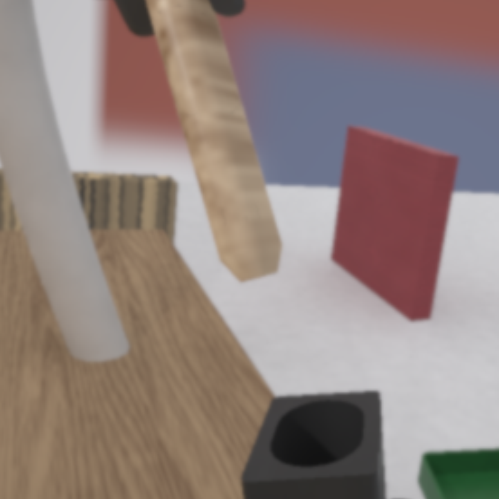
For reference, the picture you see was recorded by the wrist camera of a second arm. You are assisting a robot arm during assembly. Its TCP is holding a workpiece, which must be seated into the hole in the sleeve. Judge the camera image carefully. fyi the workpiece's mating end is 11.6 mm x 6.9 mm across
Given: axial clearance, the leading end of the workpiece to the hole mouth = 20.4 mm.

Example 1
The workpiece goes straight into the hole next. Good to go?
Not yet. Tilt the workpiece's rear end 10.7° right and 16.5° towards the camera, pivoting on its leading end. Turn it 19.5° counterclockwise, as seen from its rear end. Move the workpiece 6.7 mm right and 11.9 mm towards the camera. Then slide it straight in.
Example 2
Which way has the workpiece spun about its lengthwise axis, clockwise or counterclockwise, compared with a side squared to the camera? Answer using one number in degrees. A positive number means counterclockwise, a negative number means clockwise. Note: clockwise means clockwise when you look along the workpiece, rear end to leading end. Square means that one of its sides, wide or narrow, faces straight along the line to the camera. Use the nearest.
-34.3
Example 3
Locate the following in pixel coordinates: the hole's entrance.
[319, 430]
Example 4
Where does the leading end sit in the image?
[259, 277]
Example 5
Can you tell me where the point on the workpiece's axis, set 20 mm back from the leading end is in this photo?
[224, 153]
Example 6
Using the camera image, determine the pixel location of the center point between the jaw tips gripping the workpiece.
[179, 1]
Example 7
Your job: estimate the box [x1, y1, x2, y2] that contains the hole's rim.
[270, 400, 364, 467]
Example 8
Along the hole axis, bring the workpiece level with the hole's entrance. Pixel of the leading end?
[271, 398]
